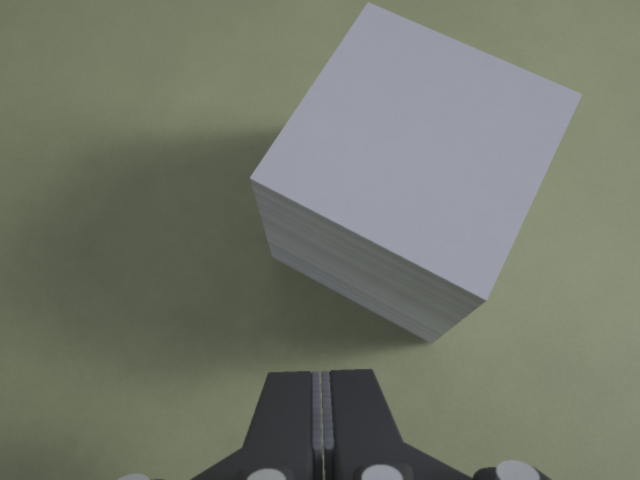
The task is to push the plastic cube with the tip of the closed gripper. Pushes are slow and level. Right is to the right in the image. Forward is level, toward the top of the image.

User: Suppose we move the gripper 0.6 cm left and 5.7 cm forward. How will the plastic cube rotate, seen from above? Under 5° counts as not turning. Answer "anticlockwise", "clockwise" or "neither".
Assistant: clockwise

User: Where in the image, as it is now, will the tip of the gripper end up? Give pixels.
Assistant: (293, 134)

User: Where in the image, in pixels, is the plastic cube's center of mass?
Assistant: (402, 188)

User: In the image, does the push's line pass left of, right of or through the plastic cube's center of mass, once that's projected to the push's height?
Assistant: Left of it
